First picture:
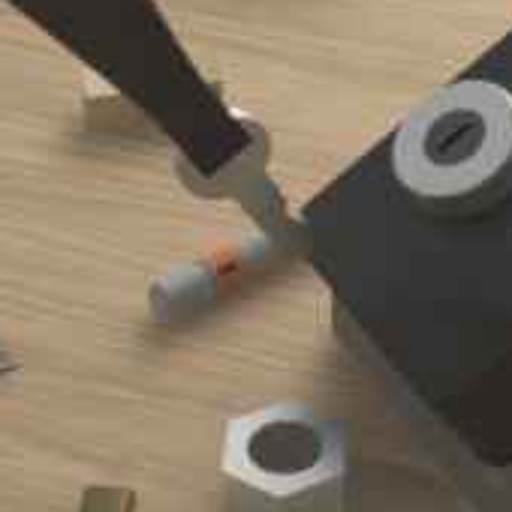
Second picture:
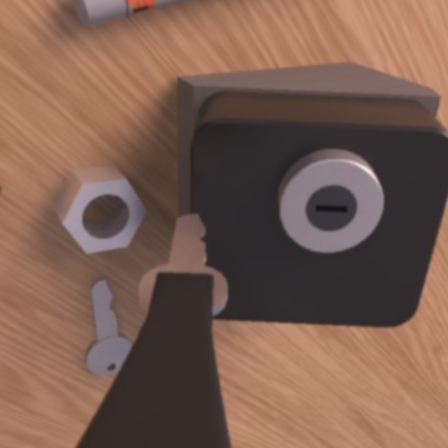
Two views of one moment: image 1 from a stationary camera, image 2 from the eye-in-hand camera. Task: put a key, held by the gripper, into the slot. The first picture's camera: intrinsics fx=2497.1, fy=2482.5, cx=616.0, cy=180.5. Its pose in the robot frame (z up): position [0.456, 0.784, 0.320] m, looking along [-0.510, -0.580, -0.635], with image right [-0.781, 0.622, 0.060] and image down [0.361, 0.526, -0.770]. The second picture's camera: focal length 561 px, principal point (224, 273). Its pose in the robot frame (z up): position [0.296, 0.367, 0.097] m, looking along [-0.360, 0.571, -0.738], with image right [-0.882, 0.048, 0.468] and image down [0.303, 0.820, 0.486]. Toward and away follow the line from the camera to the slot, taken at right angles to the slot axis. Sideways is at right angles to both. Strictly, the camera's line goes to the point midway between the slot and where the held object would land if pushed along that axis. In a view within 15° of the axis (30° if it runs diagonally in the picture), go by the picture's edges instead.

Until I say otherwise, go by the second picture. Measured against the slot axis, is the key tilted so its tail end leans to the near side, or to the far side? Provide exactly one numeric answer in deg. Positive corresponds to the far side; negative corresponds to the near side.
0
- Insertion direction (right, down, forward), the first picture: [0.36, 0.52, 0.78]
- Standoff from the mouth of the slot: 5 mm
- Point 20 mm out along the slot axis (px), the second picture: (341, 242)
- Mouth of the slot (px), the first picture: (454, 137)
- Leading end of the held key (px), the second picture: (193, 216)
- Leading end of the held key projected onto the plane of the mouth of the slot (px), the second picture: (195, 209)
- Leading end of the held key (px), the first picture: (308, 250)
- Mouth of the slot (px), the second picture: (331, 208)
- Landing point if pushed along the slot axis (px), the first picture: (318, 261)
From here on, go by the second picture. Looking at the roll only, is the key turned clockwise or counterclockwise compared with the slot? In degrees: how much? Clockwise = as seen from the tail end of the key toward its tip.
0 deg
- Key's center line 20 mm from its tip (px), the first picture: (264, 201)
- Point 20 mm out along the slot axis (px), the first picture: (415, 87)
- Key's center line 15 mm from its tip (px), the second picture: (190, 242)
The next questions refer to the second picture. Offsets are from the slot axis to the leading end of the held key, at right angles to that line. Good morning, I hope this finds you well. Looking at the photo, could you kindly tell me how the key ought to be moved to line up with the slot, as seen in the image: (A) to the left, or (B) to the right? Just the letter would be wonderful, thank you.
B
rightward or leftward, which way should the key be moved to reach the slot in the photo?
rightward
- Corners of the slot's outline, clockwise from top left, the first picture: (435, 148), (468, 121), (473, 126), (440, 153)
